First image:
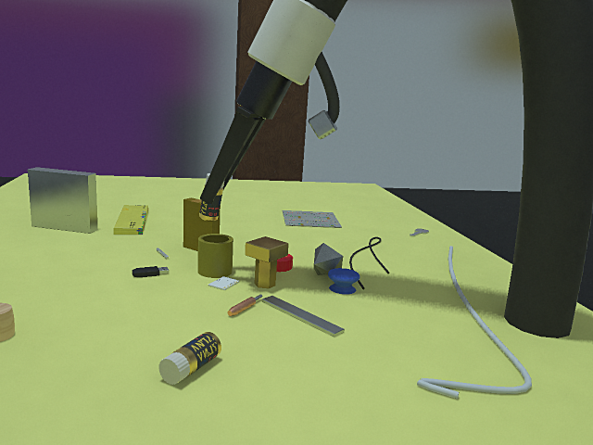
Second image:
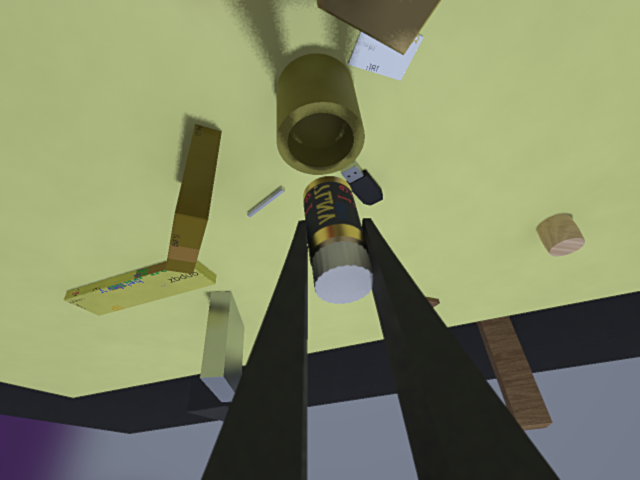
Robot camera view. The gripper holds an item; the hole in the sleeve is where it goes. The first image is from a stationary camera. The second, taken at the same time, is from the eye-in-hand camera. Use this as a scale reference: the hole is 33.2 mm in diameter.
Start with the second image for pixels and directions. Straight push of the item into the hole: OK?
No. Swing the item's back end 3° left and 9° away from the camera, pivoting on its leading end. Shift the item 10 mm toward the camera. Then slide it straight in.
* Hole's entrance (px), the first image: (215, 238)
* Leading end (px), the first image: (208, 218)
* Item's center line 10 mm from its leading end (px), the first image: (209, 210)
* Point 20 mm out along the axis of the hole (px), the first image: (216, 223)
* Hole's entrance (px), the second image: (320, 142)
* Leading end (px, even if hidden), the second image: (327, 194)
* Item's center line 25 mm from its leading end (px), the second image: (333, 229)
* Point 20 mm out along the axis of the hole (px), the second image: (323, 169)
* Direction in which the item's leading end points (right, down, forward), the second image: [-0.10, -0.69, 0.72]
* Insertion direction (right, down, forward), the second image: [-0.07, -0.80, 0.59]
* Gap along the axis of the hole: 26 mm
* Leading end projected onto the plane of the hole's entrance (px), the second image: (322, 158)
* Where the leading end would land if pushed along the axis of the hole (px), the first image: (207, 238)
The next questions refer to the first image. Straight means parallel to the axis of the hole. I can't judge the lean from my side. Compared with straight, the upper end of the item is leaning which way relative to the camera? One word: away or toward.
toward
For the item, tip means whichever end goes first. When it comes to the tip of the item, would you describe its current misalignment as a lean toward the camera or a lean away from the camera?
Away
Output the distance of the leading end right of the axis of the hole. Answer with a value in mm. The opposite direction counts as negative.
-10
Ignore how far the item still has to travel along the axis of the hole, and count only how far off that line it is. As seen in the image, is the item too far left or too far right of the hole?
Too far left
